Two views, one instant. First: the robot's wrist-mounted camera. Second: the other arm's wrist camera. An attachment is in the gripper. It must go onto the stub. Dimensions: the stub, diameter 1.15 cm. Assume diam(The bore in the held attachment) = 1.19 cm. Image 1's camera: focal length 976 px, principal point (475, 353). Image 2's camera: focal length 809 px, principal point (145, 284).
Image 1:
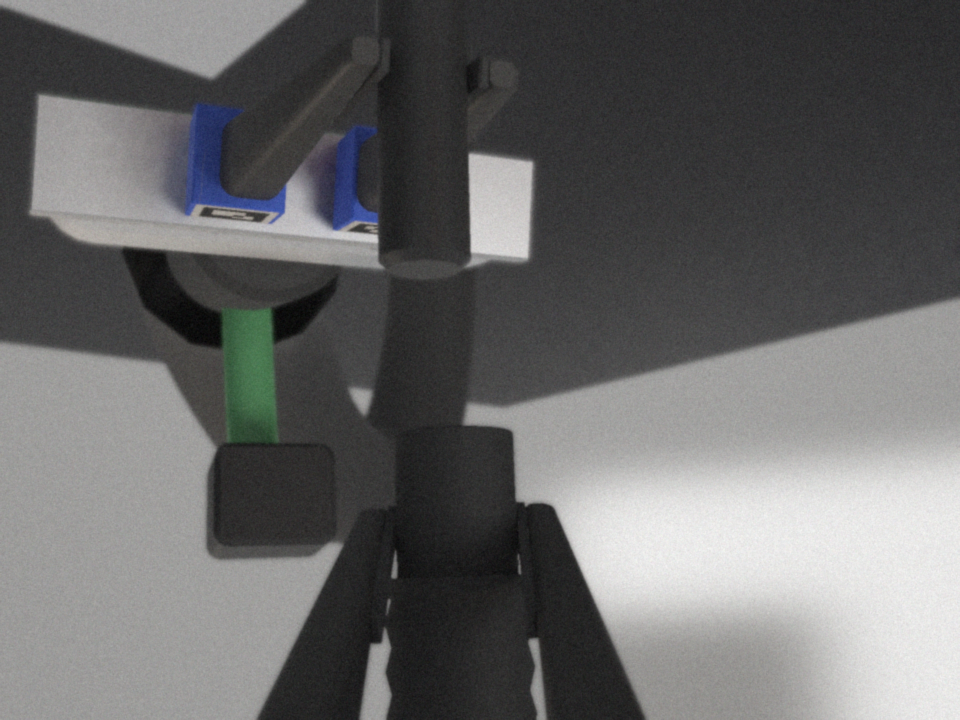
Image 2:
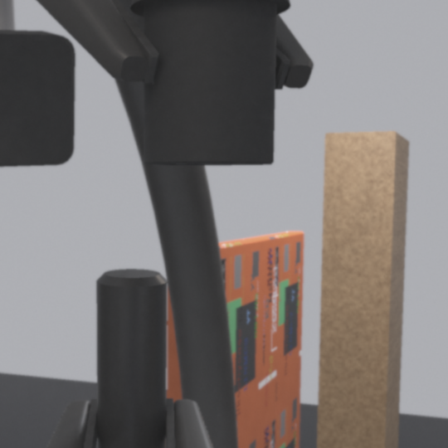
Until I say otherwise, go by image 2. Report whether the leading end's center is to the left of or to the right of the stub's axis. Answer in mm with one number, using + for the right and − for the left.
11.0
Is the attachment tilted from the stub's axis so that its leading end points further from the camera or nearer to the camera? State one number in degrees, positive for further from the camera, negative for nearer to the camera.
-2
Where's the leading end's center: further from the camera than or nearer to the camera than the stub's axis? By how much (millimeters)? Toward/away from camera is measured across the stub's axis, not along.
nearer, 20.7 mm
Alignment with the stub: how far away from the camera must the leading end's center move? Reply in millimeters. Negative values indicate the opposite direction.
20.7
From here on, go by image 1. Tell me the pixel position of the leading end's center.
(453, 433)
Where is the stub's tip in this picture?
(424, 270)
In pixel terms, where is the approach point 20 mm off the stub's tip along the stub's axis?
(427, 432)
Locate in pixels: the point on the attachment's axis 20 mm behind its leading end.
(457, 576)
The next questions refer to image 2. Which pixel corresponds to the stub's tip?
(131, 273)
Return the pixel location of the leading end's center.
(208, 164)
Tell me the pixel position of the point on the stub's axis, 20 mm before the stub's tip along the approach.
(132, 147)
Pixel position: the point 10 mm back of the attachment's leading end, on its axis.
(209, 87)
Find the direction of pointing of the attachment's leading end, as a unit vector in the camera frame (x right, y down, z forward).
[0.00, 0.99, 0.13]
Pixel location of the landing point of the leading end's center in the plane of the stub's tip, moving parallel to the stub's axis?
(206, 298)
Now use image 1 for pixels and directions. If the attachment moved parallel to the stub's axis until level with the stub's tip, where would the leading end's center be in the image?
(451, 311)
